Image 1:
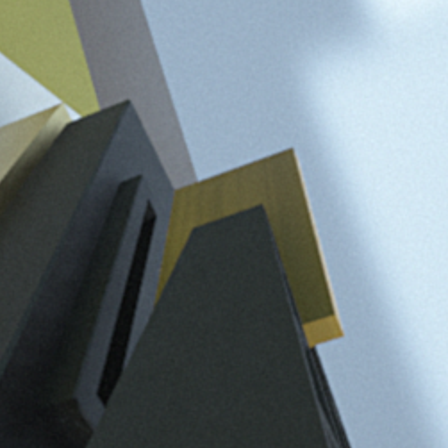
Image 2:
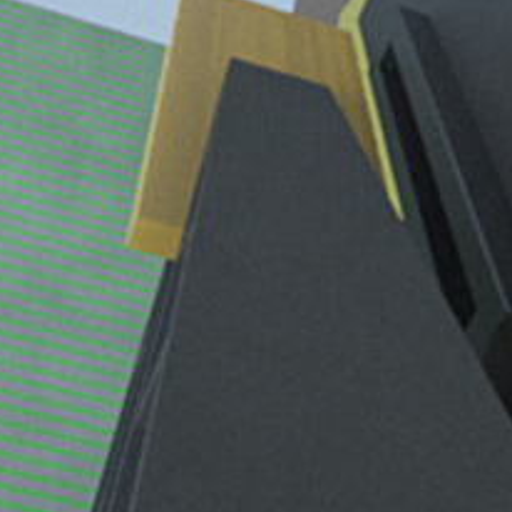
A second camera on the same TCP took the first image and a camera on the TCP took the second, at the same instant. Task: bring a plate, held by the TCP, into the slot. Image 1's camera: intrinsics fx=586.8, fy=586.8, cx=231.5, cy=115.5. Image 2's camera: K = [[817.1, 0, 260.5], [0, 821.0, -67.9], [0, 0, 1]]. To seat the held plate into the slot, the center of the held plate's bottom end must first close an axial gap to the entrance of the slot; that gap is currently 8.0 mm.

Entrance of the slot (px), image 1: (134, 282)
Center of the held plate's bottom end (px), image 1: (165, 269)
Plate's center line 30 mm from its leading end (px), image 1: (288, 227)
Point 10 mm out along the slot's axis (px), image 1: (173, 268)
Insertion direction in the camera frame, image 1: [-0.93, 0.35, 0.13]
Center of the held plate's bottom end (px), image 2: (369, 142)
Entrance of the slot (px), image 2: (415, 156)
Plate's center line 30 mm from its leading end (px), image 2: (196, 91)
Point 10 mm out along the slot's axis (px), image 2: (359, 139)
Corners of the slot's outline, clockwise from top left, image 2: (390, 38), (477, 309), (456, 347), (378, 64)
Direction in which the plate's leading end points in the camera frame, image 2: [0.94, 0.31, 0.12]
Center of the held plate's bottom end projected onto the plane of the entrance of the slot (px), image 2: (414, 156)
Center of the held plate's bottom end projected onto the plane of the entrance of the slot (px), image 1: (134, 280)
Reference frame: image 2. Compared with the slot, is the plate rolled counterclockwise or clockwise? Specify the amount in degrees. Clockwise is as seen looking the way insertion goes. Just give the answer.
0.0°
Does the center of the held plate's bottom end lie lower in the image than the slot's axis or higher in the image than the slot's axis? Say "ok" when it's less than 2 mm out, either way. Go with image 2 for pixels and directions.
ok
